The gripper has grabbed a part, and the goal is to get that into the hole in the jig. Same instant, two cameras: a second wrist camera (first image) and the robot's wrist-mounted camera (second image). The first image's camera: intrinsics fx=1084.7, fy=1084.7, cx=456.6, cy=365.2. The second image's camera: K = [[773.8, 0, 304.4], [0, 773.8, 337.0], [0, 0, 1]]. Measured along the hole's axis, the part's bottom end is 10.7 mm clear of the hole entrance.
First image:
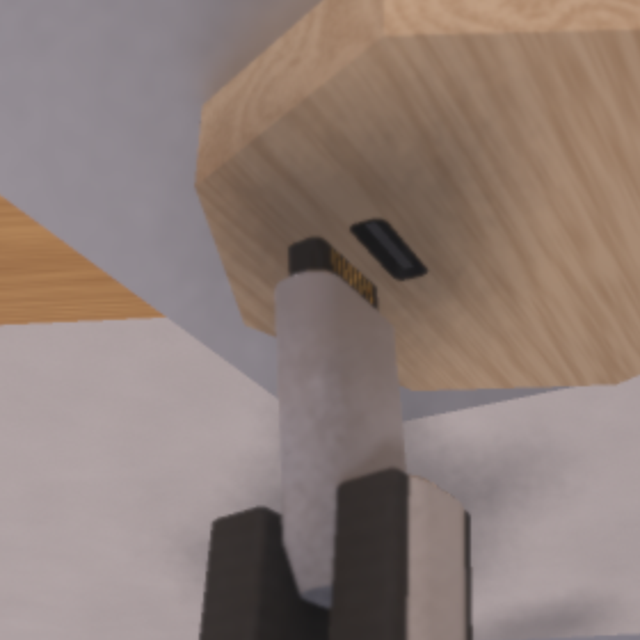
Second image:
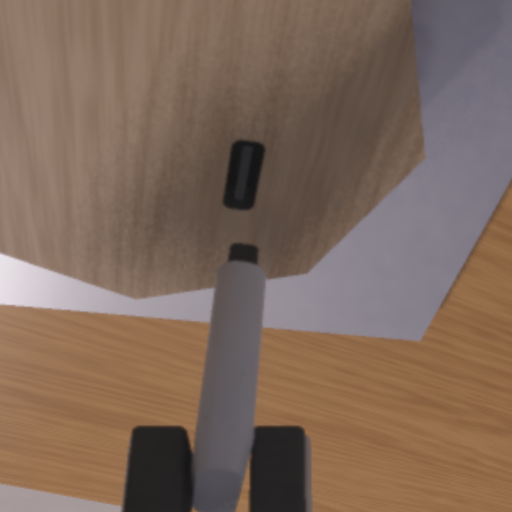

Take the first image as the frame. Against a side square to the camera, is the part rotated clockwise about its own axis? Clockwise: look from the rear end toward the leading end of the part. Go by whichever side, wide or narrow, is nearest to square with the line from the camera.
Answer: No

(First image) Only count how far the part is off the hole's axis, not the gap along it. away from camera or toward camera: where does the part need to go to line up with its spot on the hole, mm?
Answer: away from camera, 12 mm

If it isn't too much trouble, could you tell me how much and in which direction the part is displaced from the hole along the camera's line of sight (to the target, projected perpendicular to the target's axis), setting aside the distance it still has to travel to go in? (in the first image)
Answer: 12 mm toward the camera

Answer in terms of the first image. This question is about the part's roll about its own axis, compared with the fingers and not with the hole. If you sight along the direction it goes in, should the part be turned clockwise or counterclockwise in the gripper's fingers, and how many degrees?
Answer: Counterclockwise, 8 degrees

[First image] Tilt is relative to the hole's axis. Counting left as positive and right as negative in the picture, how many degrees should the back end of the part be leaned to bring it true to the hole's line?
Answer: 4°

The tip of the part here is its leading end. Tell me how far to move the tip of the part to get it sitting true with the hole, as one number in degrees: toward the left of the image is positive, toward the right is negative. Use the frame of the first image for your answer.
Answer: -4°

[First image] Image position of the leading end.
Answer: (333, 268)

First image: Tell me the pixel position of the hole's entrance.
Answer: (390, 250)

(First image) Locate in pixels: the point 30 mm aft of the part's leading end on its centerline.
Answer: (347, 476)

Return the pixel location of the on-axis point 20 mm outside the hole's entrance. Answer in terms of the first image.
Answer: (390, 370)

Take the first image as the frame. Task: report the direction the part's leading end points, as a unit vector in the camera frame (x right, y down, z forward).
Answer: [-0.11, -0.88, 0.45]

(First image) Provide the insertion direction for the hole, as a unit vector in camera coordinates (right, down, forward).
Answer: [-0.03, -0.89, 0.45]

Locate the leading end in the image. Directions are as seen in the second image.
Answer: (240, 272)

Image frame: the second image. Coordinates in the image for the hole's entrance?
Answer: (243, 176)

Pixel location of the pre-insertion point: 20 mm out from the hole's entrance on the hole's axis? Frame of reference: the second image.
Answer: (241, 261)

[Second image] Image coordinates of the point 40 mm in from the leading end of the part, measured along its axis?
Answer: (220, 461)

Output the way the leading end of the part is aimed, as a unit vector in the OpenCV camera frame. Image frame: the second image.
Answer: [0.03, -0.80, 0.60]

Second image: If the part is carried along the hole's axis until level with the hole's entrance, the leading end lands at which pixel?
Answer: (241, 230)

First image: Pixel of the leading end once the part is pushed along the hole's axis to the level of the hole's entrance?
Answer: (335, 202)
